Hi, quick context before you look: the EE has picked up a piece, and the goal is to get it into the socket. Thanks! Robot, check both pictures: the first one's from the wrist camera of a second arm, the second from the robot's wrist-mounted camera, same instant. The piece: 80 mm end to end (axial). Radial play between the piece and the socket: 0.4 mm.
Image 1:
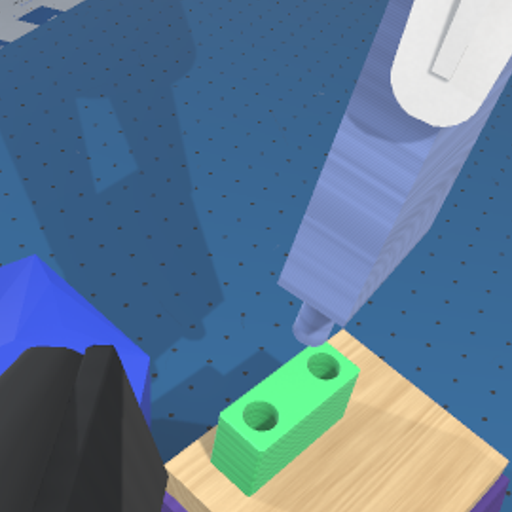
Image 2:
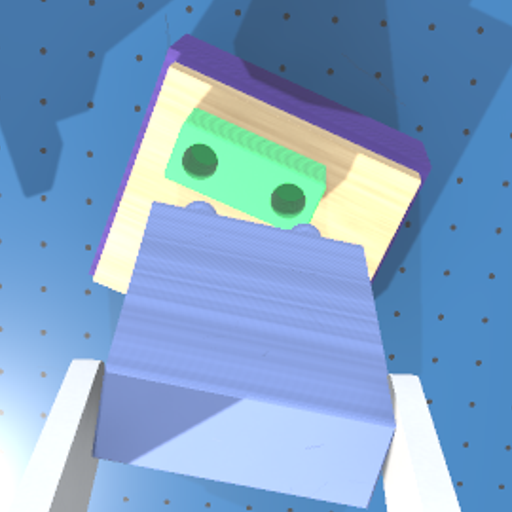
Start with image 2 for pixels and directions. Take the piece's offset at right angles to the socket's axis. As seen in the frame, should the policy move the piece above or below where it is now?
Above
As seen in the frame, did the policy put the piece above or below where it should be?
Below
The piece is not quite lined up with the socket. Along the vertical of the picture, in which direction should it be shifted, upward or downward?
Upward
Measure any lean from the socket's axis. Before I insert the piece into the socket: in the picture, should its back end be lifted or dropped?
Lifted
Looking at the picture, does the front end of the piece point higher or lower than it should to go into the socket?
higher
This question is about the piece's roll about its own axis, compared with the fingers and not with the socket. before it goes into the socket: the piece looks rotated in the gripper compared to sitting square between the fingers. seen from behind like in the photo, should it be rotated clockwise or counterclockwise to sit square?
counterclockwise
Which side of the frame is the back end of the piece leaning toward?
Right
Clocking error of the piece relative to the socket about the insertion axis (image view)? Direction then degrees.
CCW 10 deg
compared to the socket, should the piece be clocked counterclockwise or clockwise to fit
clockwise
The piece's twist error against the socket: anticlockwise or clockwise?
The twist error is anticlockwise.
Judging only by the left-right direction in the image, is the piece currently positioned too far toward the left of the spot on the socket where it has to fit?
No
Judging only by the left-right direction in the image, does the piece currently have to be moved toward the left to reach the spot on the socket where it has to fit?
Yes
